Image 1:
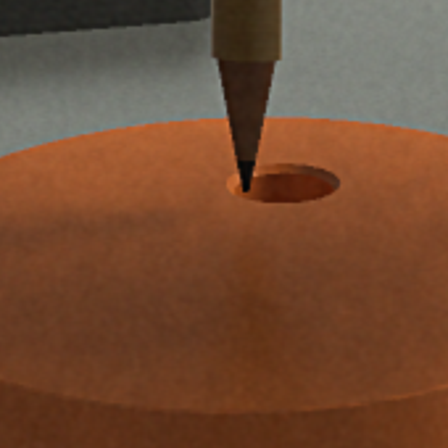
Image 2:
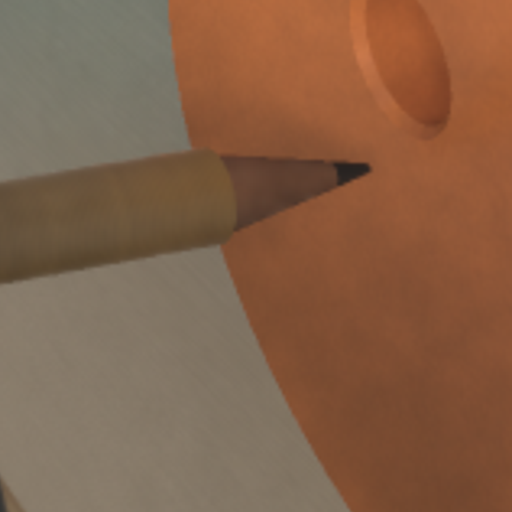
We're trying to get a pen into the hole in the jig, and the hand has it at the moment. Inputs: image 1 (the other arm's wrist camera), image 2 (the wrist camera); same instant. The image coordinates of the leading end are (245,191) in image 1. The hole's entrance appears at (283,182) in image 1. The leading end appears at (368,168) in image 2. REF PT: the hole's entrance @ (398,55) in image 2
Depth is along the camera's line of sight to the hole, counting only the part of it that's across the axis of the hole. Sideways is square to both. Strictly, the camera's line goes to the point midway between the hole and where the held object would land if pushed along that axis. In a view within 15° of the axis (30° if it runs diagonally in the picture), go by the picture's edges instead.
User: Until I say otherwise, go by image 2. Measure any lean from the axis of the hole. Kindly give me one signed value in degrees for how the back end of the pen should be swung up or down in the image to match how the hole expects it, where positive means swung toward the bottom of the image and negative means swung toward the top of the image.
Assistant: +7.9°
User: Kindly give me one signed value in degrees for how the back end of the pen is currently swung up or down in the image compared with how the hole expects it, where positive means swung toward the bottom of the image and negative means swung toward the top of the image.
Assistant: -7.9°
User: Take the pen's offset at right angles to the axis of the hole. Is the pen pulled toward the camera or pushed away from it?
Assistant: pushed
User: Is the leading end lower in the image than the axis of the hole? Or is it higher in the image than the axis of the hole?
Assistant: Lower
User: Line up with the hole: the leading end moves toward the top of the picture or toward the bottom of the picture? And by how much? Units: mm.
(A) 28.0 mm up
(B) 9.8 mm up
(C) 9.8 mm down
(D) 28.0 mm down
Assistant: B
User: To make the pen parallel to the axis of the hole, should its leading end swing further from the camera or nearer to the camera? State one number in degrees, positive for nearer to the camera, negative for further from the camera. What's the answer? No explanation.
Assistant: 5.0
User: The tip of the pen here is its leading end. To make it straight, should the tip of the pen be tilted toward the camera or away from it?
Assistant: The tip should be tilted 5.0° toward the camera.
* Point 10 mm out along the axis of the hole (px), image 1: (282,120)
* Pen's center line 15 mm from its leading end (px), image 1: (246,86)
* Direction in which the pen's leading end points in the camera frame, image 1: [-0.04, 0.93, 0.36]
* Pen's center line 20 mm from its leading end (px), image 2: (203,197)
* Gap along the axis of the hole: 3.2 mm
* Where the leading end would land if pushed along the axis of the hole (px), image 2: (393,159)
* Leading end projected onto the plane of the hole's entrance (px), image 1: (246,212)
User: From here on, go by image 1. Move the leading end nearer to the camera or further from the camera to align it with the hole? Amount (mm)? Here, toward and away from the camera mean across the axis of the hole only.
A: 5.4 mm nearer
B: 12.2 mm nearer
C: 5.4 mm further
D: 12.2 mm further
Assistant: D
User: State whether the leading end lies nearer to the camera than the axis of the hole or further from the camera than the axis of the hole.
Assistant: Nearer
